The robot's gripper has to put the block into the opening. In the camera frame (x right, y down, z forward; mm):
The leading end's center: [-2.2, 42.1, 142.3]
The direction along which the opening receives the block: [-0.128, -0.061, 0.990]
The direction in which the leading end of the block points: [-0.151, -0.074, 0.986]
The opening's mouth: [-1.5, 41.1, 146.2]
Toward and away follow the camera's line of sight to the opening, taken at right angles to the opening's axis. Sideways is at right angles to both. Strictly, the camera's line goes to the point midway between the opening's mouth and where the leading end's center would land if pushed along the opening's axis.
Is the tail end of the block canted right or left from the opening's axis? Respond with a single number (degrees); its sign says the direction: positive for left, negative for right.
-1
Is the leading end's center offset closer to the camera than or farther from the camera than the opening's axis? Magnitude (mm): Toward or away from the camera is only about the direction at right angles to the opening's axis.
0.4 mm farther
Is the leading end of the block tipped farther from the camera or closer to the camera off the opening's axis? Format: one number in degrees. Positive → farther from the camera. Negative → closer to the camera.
-1
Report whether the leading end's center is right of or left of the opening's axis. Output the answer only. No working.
Left
